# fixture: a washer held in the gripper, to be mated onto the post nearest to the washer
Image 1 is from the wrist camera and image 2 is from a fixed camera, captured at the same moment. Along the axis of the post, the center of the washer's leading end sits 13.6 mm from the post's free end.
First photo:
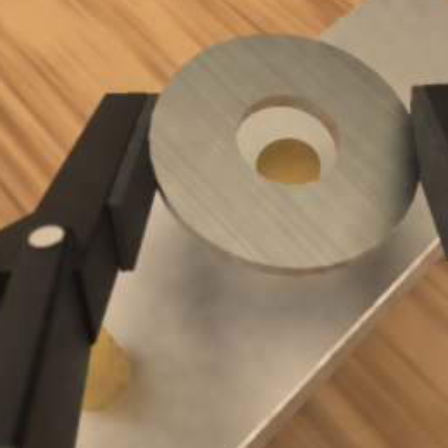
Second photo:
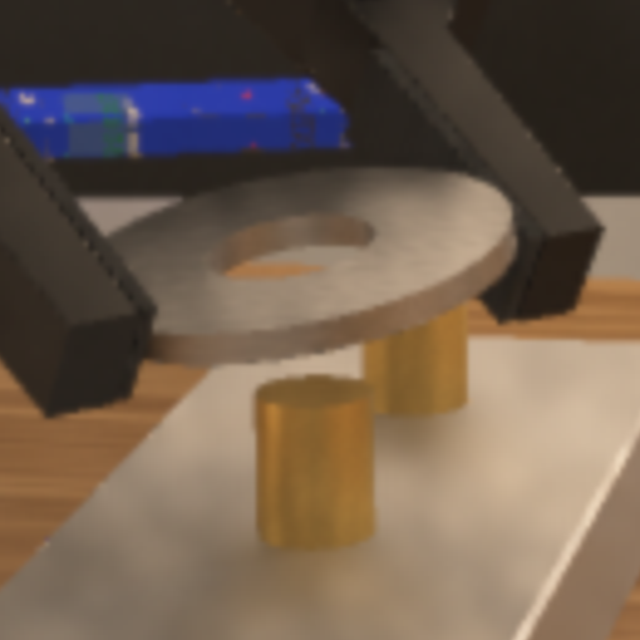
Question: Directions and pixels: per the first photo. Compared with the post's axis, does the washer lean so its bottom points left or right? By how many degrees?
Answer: 10° left

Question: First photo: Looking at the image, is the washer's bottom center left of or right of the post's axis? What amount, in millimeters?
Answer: 0.4 mm left

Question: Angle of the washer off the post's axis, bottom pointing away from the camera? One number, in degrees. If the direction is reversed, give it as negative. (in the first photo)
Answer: 0

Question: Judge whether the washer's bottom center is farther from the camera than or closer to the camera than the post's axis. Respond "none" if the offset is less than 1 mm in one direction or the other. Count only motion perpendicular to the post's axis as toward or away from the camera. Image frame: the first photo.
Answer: closer
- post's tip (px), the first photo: (288, 165)
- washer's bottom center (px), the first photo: (285, 148)
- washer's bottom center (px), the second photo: (296, 277)
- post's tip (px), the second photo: (313, 391)
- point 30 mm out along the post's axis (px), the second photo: (308, 154)
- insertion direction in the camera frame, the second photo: [-0.03, 0.97, 0.23]
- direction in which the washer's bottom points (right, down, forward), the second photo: [0.10, 0.93, 0.36]
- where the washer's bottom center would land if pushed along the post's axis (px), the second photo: (299, 383)
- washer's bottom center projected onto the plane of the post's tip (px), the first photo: (286, 180)
